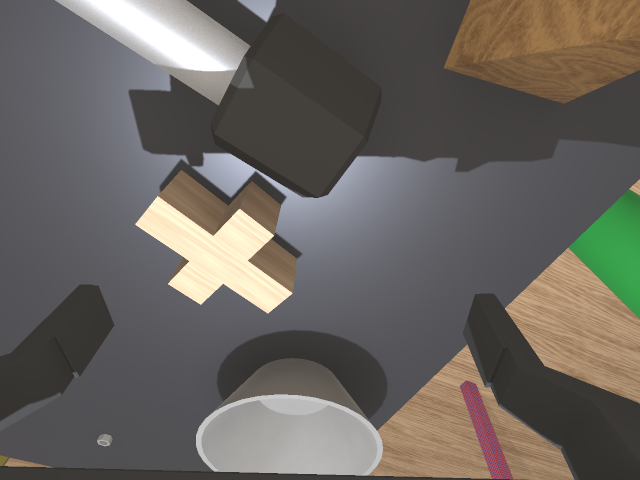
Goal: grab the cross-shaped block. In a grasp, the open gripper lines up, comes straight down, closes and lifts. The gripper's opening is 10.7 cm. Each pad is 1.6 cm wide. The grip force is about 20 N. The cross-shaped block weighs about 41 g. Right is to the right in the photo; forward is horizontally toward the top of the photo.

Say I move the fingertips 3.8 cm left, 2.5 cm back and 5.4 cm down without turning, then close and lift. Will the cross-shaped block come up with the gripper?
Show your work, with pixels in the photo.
Open fingertips: (101, 265) and (334, 270)
Their height above the table: 3.6 cm
Way in: clear.
Between the pads: nothing. They close 0.6 cm short of it.
Answer: No.

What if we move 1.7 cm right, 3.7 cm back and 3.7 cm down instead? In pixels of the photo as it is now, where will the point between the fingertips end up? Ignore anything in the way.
(337, 313)
